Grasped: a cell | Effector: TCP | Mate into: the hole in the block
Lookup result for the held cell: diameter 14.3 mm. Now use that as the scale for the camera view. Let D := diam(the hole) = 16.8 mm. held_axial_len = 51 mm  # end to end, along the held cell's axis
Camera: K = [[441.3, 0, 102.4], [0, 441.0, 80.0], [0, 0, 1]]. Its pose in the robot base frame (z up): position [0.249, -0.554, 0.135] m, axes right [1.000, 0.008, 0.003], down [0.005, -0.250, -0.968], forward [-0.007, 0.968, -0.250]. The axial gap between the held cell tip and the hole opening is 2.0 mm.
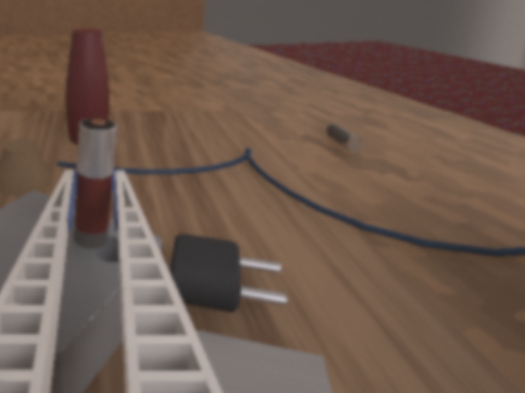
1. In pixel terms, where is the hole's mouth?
(114, 249)

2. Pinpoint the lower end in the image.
(90, 238)

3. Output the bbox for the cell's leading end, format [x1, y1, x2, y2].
[73, 228, 108, 249]

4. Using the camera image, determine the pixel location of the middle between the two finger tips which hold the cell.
(94, 176)

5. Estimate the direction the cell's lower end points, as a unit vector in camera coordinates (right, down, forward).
[-0.06, 0.97, 0.25]

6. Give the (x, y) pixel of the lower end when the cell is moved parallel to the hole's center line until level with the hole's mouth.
(90, 243)

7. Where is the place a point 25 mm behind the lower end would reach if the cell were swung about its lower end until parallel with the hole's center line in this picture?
(90, 183)

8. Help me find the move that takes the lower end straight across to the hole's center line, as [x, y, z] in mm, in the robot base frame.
[9.5, -3.9, 0.0]

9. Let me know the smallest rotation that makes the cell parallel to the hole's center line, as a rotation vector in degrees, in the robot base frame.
[0, -4, 0]

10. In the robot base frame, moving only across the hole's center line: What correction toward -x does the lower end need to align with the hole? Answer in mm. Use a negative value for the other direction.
-10

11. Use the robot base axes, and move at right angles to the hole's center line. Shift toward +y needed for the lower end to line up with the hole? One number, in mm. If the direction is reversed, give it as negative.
-4

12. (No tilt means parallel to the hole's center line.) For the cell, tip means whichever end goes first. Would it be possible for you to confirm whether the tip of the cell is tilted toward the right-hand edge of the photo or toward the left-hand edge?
It is tilted toward the left-hand edge.

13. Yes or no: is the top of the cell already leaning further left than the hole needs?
no

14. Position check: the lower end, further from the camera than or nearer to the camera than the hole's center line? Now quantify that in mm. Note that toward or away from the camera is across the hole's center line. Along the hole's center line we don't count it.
further, 4 mm

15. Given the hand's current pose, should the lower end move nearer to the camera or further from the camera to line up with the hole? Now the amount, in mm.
nearer, 4 mm
